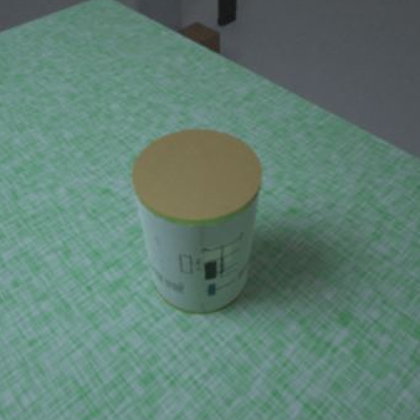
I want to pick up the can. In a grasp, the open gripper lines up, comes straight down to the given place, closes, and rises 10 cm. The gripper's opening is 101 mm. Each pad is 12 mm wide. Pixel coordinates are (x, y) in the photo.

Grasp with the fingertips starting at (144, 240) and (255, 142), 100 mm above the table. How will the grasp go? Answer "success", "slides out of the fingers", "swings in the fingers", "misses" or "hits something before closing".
success
